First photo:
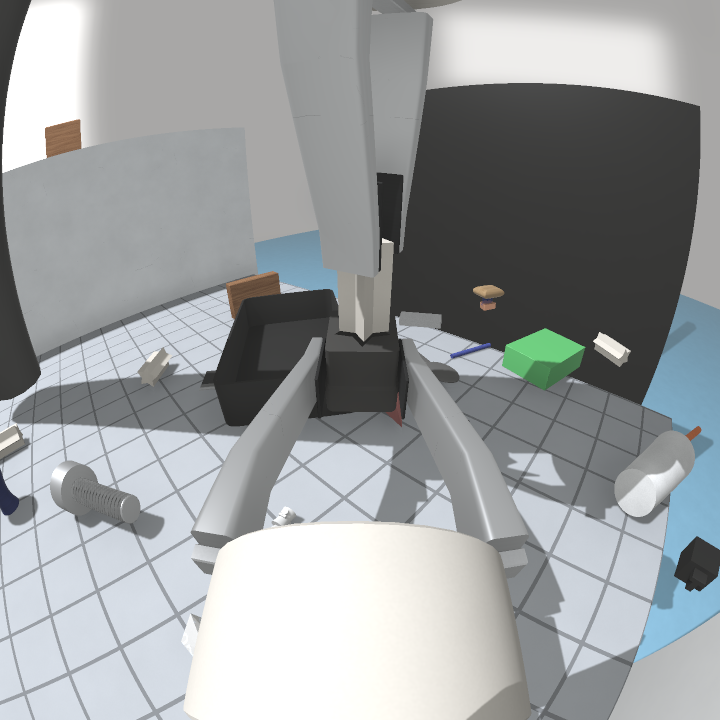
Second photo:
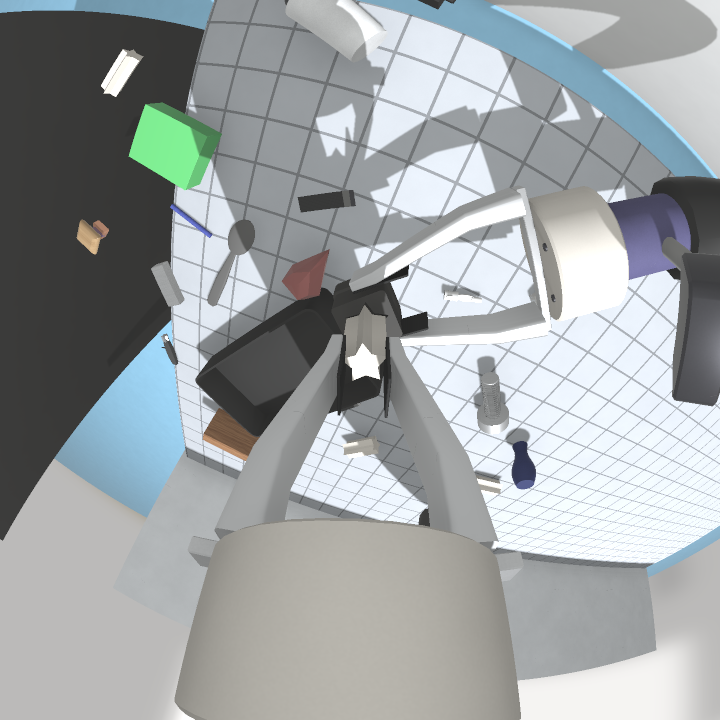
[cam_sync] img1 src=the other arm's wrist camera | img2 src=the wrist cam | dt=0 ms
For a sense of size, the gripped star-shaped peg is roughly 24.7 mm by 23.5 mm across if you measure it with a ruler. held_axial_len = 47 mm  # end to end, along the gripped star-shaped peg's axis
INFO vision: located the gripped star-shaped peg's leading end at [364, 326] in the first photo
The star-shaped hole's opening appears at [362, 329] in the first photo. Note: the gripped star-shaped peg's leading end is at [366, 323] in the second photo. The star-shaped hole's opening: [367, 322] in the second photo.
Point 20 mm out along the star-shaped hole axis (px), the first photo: [362, 295]
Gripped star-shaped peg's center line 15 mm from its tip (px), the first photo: [364, 300]
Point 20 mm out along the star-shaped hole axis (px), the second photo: [366, 338]
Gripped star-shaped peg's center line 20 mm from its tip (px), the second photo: [365, 338]
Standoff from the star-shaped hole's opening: 1.5 mm
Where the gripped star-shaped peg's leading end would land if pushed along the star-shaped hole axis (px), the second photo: [366, 321]
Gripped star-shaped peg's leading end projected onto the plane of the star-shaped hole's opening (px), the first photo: [363, 328]
